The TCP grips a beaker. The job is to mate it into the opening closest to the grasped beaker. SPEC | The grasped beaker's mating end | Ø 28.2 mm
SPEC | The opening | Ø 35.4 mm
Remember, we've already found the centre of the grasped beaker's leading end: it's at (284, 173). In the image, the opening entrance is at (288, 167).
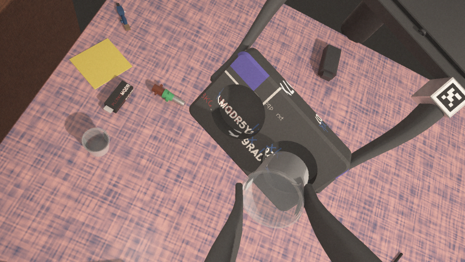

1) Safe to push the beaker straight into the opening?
Yes. It's lined up and straight, so guide it straight in.
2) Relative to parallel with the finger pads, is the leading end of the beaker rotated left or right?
Right
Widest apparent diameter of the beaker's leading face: 48 px
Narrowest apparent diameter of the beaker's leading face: 41 px
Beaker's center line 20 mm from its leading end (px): (276, 189)
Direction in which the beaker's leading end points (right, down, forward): [0.37, -0.34, 0.87]
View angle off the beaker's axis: 30 deg
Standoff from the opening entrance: 8.4 mm
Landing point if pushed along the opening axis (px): (287, 167)
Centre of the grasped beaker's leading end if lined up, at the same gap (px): (285, 173)
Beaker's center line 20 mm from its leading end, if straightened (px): (276, 189)
